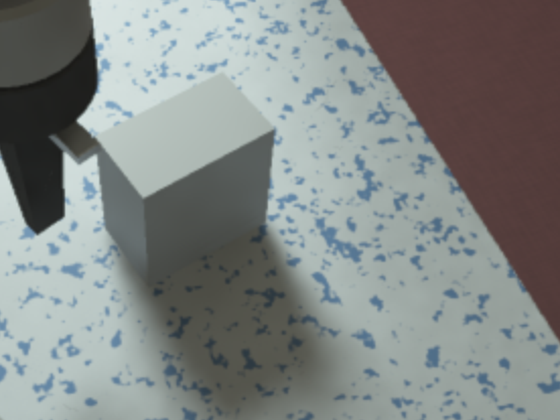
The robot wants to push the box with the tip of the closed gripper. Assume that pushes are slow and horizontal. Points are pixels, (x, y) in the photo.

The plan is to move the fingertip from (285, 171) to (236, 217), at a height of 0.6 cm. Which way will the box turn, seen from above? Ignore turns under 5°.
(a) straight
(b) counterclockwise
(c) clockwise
c
